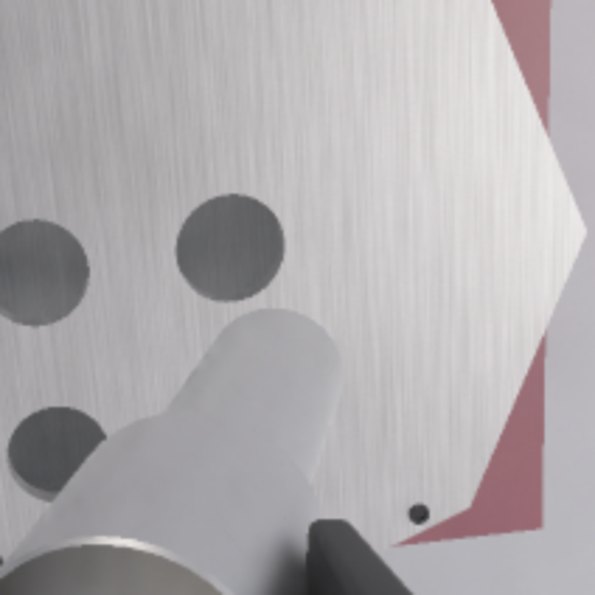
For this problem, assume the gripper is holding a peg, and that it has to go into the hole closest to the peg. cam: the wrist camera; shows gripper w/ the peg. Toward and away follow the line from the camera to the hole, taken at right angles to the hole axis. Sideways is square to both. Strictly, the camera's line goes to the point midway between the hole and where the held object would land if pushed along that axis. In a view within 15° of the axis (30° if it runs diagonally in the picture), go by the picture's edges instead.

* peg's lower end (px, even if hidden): (275, 372)
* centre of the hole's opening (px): (230, 249)
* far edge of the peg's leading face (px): (299, 420)
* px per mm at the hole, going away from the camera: 4.7
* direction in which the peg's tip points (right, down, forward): [0.27, -0.35, 0.90]
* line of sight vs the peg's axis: 16 degrees
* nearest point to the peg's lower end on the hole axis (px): (295, 358)
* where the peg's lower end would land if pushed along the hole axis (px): (215, 259)
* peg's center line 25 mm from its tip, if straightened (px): (303, 426)

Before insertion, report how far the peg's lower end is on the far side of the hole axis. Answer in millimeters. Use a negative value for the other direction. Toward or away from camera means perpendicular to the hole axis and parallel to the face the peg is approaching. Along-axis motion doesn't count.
0.4

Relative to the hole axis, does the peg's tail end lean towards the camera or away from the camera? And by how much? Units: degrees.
11 degrees towards

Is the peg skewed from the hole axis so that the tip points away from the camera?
yes

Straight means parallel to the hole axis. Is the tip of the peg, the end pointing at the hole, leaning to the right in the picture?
Yes

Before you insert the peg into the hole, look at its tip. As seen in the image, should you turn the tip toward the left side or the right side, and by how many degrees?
The left side, 13 degrees

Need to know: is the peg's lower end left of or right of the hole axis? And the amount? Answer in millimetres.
3.7 mm left
